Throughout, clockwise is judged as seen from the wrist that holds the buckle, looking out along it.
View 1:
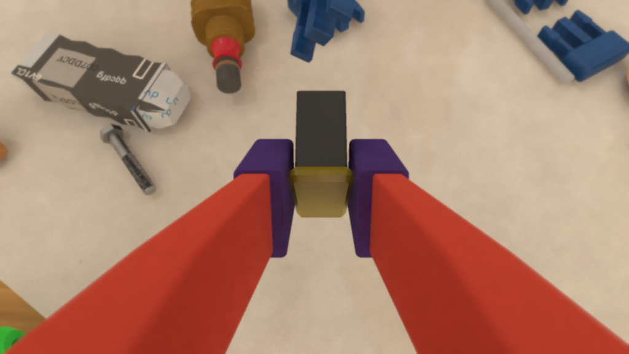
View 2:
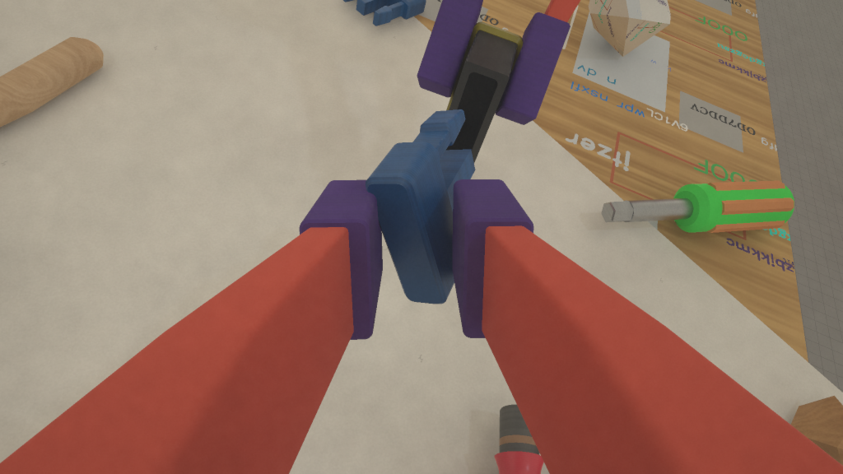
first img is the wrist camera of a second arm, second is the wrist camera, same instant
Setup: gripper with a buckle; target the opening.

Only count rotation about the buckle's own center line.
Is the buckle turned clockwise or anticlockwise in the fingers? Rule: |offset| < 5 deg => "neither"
Anticlockwise
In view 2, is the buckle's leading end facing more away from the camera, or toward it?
Away
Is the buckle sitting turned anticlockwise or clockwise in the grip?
Anticlockwise
